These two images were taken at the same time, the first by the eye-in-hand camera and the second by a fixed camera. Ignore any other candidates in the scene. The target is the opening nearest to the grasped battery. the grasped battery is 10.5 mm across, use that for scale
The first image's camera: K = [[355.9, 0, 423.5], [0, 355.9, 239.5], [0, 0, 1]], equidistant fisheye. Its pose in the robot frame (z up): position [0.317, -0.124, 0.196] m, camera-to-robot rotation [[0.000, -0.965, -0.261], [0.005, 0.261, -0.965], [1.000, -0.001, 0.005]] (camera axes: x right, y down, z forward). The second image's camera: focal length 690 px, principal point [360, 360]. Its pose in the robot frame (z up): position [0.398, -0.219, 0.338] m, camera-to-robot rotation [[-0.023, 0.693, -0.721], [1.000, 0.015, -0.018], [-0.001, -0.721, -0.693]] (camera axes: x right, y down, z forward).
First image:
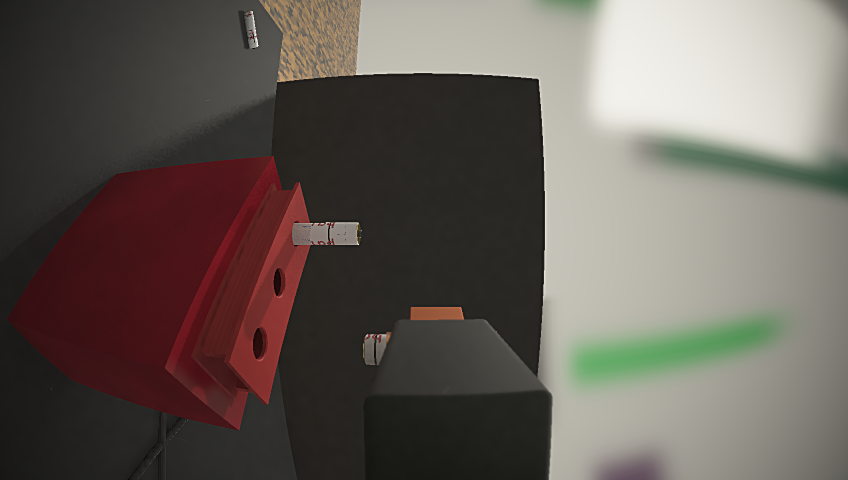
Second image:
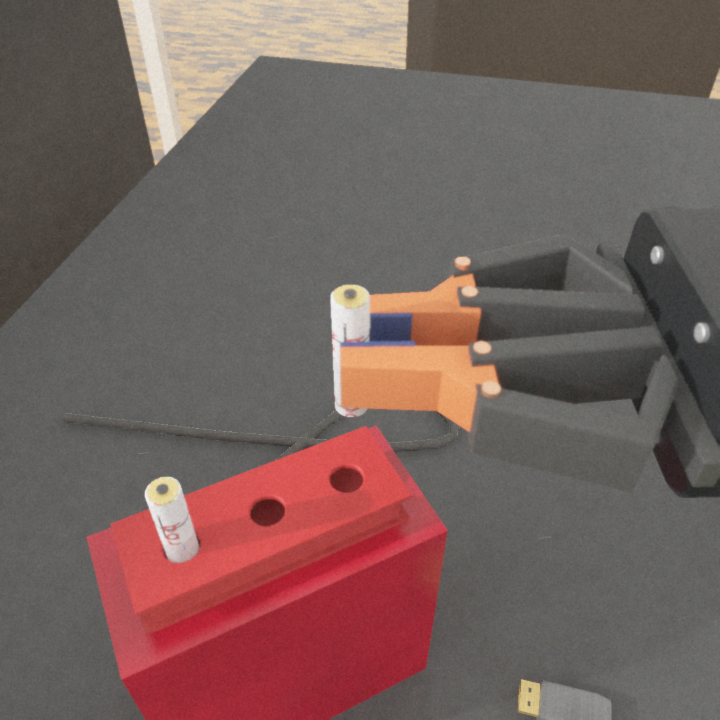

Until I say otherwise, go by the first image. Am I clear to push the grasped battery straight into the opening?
No. Move the grasped battery 3 mm away from the camera. Then slide it straight in.
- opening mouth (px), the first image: [260, 343]
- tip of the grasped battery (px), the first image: [365, 349]
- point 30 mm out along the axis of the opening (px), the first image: [337, 349]
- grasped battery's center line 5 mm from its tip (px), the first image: [380, 349]
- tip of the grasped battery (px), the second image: [351, 405]
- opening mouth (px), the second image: [346, 478]
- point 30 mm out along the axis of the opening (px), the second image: [345, 422]
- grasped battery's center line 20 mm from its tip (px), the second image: [351, 359]
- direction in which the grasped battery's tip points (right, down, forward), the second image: [0.00, 0.72, 0.69]
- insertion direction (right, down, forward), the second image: [0.00, 0.72, 0.69]
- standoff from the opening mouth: 41 mm
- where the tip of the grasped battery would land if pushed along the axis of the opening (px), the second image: [352, 482]
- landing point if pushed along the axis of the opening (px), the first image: [257, 342]
